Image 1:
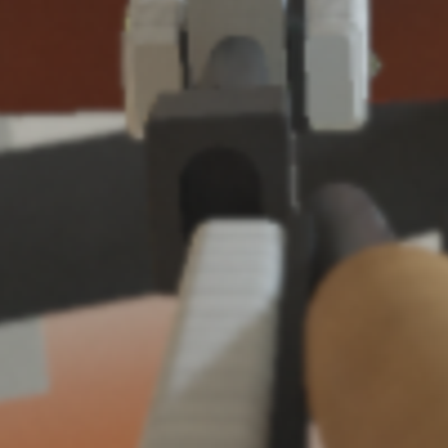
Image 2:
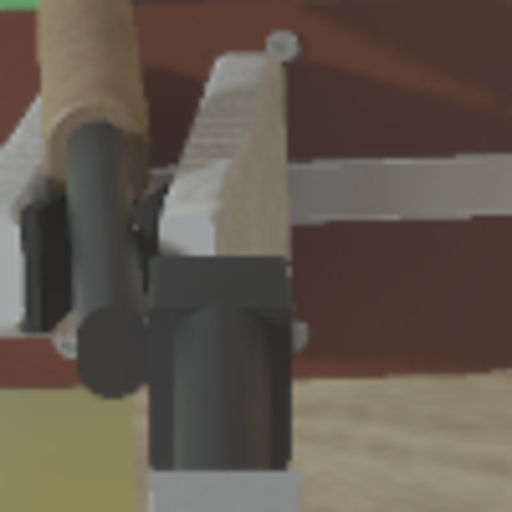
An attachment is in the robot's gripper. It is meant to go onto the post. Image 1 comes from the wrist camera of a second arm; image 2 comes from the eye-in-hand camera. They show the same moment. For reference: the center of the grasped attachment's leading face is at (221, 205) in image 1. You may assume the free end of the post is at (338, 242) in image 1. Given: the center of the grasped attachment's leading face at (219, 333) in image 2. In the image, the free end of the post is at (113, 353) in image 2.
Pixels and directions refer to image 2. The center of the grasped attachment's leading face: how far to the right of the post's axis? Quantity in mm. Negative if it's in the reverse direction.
9.7
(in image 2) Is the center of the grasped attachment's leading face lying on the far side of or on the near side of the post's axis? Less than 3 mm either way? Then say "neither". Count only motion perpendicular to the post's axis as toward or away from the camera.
neither
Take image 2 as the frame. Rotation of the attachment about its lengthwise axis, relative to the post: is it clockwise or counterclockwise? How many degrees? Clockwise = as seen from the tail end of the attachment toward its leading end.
1° clockwise
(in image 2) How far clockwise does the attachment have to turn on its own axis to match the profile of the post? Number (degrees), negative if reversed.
-1
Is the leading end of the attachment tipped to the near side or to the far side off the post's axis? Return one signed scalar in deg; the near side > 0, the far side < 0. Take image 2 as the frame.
-6
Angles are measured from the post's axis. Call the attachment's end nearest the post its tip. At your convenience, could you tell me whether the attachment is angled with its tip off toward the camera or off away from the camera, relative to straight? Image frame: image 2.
Away
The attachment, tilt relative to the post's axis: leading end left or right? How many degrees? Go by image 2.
4° right
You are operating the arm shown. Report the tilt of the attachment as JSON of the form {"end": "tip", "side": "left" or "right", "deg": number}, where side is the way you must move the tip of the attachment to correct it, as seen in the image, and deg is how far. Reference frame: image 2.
{"end": "tip", "side": "left", "deg": 4}
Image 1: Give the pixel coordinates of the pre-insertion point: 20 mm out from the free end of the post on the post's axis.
(318, 203)
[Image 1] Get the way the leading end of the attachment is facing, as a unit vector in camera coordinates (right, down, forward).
[0.03, 0.11, -0.99]
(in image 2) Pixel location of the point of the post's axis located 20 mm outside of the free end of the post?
(123, 473)
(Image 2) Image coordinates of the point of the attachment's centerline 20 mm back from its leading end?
(220, 435)
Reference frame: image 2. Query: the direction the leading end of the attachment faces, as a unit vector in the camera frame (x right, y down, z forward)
[-0.02, -0.38, 0.92]
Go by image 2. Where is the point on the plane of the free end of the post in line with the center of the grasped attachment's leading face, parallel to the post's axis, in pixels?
(216, 317)
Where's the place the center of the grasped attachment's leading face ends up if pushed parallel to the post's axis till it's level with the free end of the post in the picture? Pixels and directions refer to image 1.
(222, 211)
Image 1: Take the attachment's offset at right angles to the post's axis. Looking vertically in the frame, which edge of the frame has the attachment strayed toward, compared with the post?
The top edge
